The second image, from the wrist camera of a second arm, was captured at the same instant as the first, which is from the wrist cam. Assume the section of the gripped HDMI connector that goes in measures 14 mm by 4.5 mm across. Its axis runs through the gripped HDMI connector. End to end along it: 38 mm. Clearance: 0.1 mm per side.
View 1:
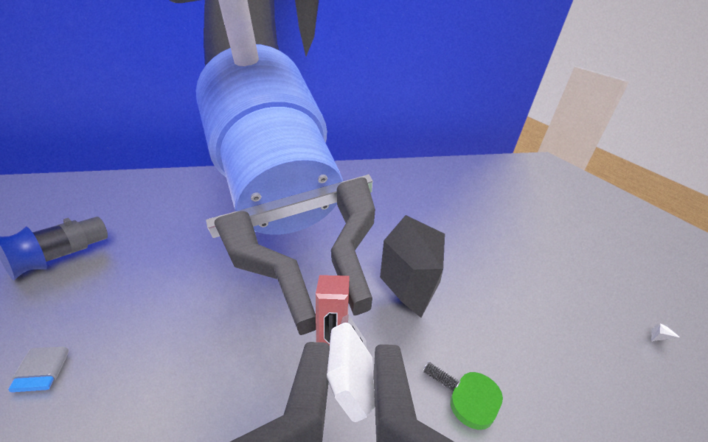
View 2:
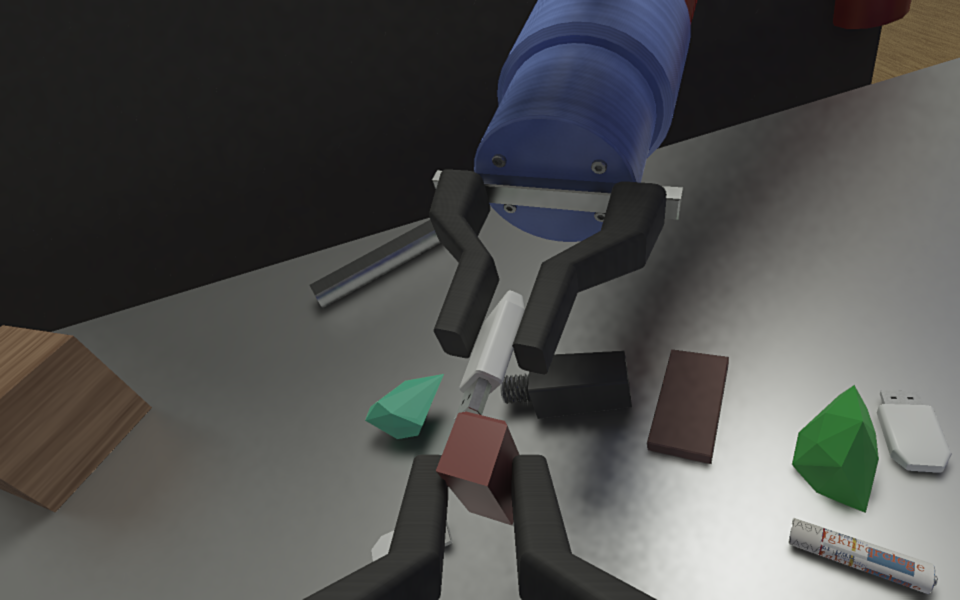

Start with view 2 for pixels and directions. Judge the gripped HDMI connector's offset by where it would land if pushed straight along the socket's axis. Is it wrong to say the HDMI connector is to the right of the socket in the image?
Yes

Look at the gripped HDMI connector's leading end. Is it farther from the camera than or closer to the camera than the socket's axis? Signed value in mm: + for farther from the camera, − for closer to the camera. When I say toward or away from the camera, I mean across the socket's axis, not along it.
1.1

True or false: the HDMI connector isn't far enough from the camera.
False

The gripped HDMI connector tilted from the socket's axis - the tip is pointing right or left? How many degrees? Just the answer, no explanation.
right, 0.7°

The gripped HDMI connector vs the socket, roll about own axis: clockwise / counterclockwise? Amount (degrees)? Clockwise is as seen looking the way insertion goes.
counterclockwise, 31.1°
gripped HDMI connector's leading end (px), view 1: [352, 329]
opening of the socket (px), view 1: [330, 328]
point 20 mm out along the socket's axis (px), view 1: [326, 363]
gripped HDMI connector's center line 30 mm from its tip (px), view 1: [351, 386]
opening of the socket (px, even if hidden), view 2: [497, 438]
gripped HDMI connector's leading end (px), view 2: [468, 417]
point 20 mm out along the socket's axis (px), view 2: [519, 371]
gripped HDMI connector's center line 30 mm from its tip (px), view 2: [501, 323]
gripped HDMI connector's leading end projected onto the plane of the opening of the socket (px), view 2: [464, 427]
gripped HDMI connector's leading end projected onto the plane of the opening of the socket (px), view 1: [352, 325]

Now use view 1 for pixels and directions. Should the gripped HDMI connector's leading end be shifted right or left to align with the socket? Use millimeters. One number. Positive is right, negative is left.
-8.7

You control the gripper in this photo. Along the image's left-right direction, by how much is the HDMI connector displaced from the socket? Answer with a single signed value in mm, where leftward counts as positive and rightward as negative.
-8.7 mm

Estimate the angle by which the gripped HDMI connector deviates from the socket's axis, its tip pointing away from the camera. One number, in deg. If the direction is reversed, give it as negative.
1.1
